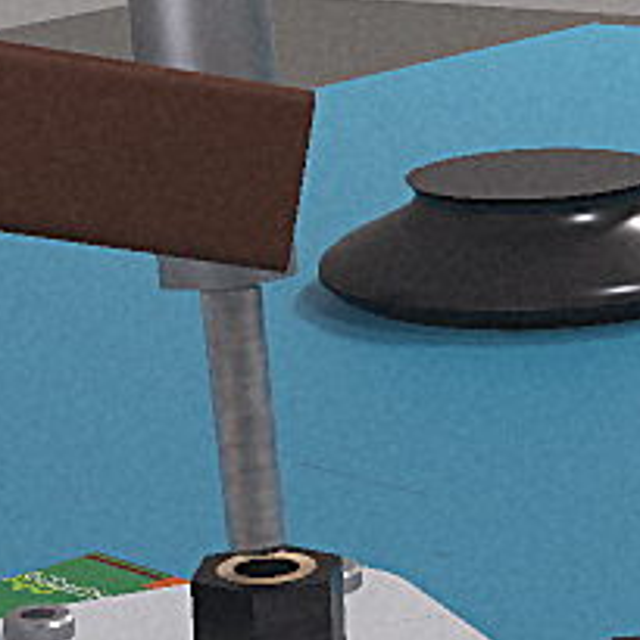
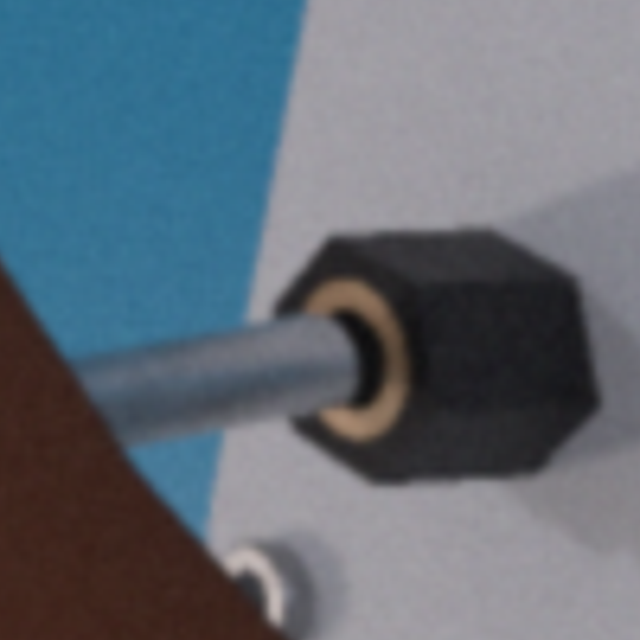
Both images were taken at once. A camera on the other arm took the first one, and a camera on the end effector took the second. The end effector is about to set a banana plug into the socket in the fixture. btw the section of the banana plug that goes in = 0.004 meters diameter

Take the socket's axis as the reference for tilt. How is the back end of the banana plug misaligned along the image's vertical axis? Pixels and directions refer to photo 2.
Tilted down
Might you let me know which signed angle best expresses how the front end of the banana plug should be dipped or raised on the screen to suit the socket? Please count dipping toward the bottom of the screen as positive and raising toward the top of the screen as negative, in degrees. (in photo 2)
+7°
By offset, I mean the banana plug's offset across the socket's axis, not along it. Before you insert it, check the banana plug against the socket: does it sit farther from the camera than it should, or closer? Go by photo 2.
Closer
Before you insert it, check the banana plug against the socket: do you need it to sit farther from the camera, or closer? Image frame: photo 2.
Farther
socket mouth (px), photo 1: (266, 568)
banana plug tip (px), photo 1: (259, 552)
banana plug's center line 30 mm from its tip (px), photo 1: (208, 92)
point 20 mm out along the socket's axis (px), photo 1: (249, 270)
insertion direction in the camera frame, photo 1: [0.07, 0.95, 0.30]
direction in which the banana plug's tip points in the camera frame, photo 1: [0.11, 0.98, 0.19]
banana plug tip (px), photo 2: (336, 358)
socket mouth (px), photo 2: (351, 359)
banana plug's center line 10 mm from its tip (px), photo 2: (128, 396)
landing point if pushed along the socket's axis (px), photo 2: (361, 357)
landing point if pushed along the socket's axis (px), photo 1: (260, 570)
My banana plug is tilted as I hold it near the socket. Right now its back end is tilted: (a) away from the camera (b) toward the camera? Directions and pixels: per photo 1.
a
